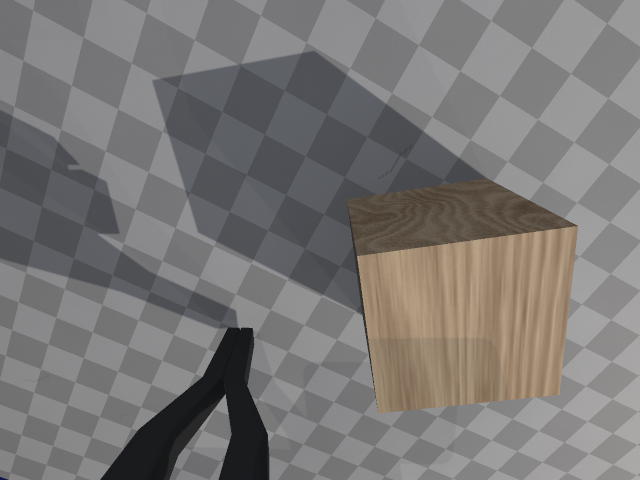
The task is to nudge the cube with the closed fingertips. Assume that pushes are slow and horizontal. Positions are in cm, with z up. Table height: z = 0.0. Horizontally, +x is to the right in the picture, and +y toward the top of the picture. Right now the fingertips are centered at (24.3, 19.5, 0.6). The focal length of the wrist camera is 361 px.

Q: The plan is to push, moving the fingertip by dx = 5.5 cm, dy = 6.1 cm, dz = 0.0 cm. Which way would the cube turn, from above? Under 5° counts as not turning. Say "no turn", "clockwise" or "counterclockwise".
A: clockwise

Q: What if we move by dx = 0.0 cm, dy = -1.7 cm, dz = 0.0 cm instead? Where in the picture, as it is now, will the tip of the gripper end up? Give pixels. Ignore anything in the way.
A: (244, 371)
